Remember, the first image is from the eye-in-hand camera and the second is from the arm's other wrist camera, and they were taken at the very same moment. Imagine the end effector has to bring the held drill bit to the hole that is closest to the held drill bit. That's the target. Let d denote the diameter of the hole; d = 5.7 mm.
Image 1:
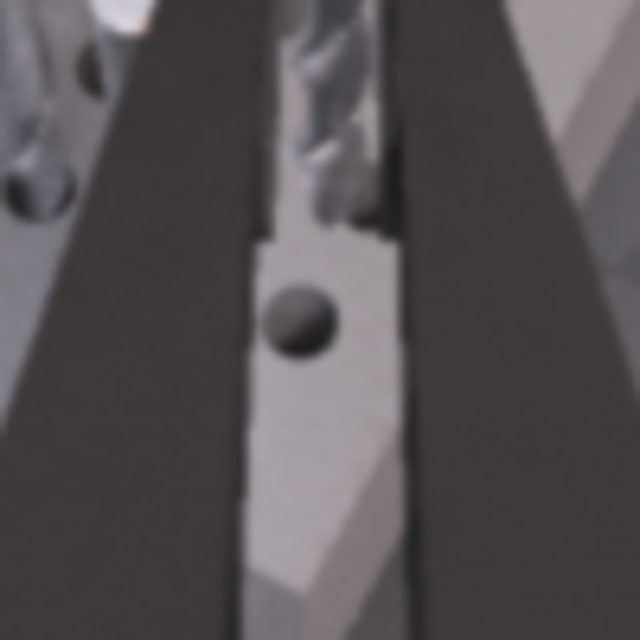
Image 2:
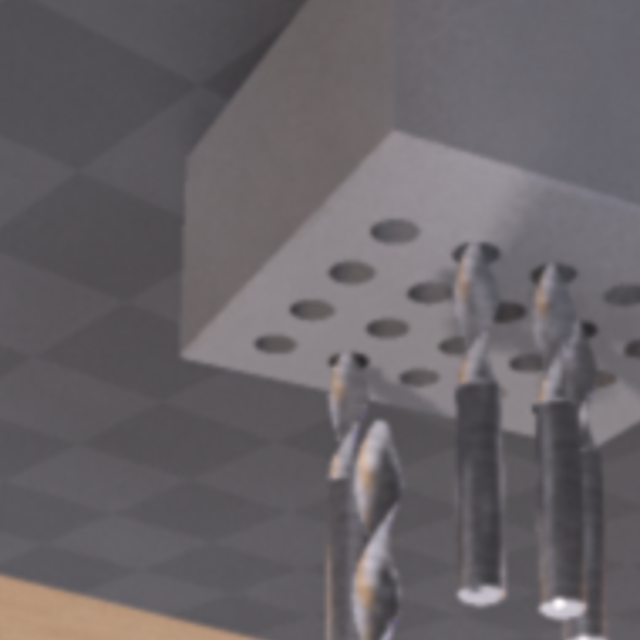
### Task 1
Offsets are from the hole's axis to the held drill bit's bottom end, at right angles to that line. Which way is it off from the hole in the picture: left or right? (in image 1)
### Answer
Right
